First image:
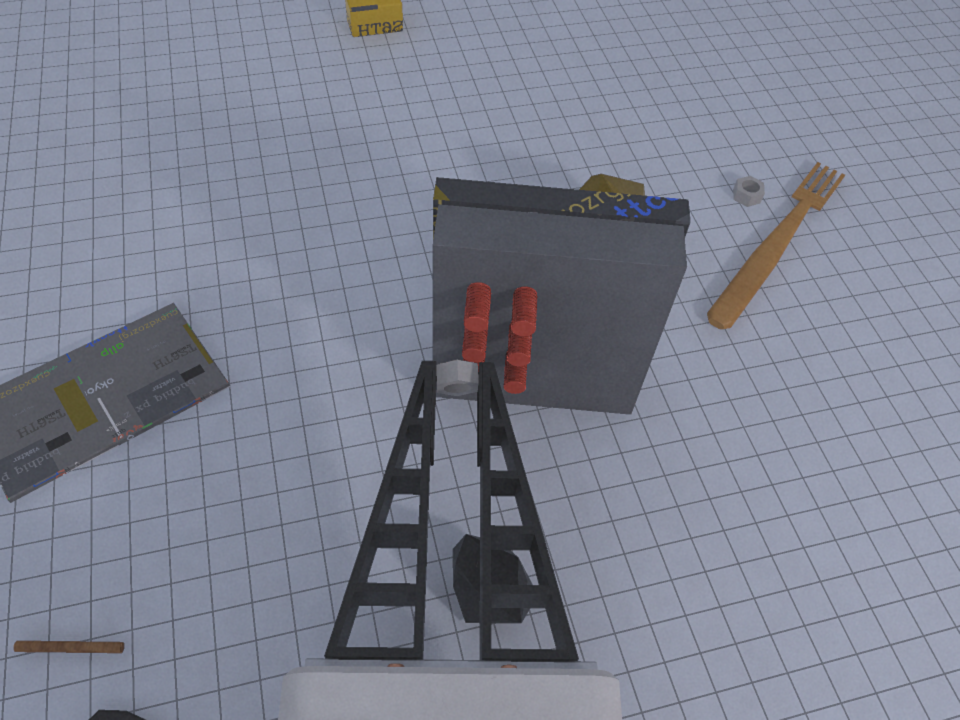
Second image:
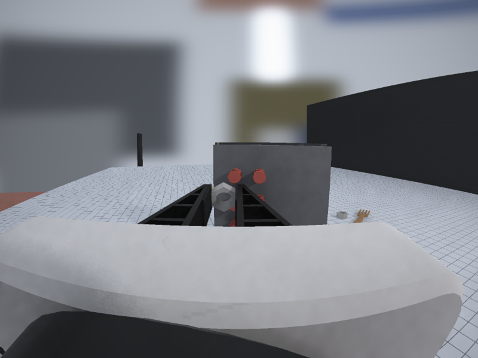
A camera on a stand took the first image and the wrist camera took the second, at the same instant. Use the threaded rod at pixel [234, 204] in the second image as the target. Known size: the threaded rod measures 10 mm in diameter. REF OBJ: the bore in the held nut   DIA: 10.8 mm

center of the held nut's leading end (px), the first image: (456, 368)
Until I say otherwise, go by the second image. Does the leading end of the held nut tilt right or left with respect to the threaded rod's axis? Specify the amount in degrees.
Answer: 8 degrees left
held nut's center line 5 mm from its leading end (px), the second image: (223, 197)
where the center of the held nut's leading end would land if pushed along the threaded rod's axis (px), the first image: (460, 339)
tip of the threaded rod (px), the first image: (473, 356)
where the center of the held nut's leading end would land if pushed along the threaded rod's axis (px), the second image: (226, 190)
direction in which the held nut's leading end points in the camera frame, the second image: [-0.06, -0.36, 0.93]
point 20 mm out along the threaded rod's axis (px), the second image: (231, 212)
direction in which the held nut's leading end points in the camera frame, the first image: [-0.05, -0.93, 0.37]
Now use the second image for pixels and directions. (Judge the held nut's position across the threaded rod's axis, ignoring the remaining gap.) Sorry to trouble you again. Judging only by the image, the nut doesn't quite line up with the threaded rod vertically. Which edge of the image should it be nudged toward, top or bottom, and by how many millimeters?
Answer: Bottom, 11.0 mm
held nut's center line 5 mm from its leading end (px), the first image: (457, 379)
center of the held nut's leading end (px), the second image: (223, 194)
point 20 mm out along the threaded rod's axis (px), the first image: (469, 396)
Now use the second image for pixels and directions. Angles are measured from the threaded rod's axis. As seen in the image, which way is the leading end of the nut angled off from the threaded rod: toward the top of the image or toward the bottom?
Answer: top
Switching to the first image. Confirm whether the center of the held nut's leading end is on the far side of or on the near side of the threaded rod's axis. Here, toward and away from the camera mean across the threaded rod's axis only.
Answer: near side
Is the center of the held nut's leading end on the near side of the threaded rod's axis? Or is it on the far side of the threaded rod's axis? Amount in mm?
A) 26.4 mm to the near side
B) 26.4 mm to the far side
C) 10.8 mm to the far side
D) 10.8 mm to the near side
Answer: D
